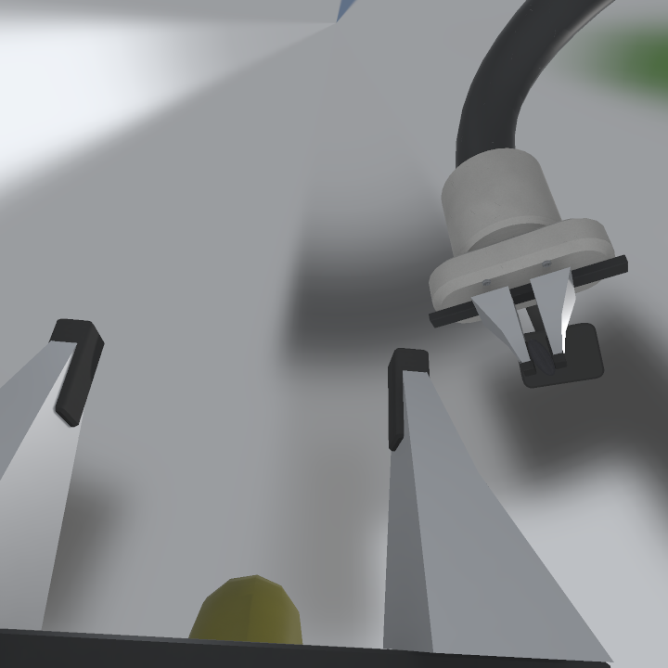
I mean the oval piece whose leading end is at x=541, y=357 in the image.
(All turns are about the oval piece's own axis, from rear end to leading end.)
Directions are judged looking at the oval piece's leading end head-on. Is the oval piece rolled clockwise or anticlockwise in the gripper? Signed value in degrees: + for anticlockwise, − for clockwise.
14
